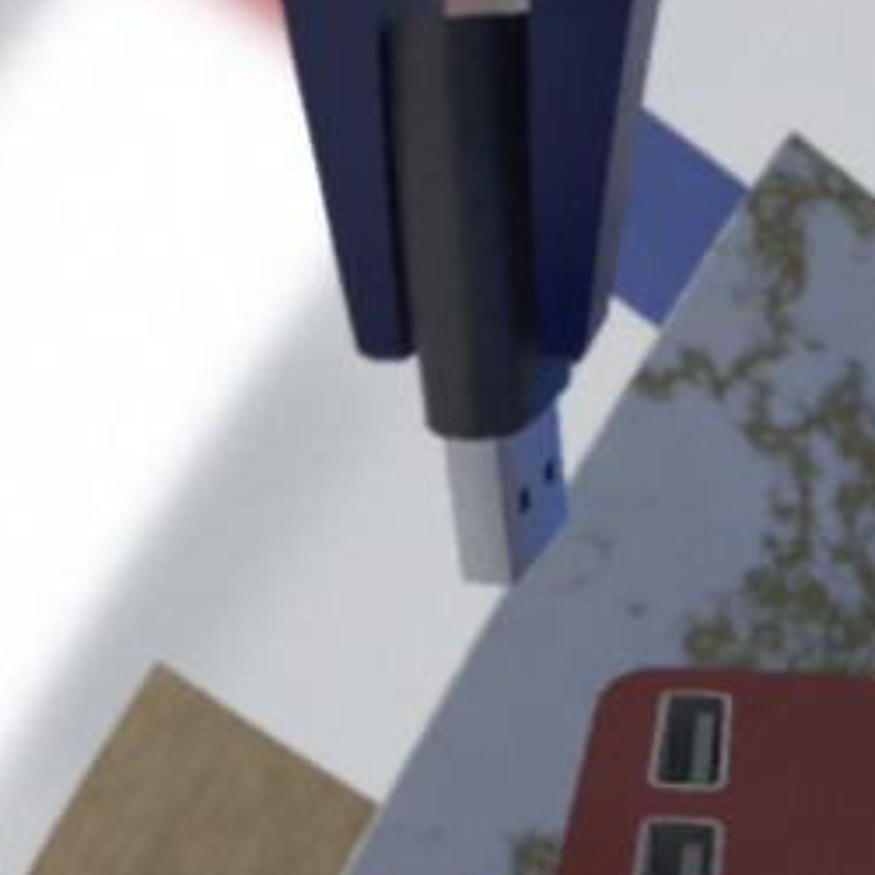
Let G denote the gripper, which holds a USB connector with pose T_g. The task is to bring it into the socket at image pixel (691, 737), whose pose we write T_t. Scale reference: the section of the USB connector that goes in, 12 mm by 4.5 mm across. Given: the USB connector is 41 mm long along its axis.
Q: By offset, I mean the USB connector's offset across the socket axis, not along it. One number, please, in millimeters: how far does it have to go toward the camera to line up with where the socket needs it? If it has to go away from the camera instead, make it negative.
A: +5 mm
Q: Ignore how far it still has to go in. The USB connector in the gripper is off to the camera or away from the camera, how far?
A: Away from the camera, 5 mm.
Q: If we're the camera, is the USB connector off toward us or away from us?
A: away from us
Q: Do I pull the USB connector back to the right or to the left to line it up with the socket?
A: right
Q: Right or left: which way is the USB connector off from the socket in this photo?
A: It's off to the left.
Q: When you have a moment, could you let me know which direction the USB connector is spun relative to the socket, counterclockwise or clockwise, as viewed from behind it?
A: Clockwise
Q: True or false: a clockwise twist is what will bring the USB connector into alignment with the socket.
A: False
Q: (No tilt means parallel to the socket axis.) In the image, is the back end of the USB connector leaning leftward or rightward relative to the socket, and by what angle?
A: Leftward, 2°
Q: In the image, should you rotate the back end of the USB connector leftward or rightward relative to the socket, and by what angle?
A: Rightward, 2°
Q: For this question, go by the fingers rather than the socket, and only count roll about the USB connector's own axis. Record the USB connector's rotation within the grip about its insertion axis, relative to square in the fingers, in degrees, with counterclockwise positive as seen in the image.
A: -10°
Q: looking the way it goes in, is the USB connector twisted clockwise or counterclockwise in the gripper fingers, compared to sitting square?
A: clockwise
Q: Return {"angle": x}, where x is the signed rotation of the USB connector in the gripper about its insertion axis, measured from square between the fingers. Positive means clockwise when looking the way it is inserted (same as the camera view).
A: {"angle": 10}
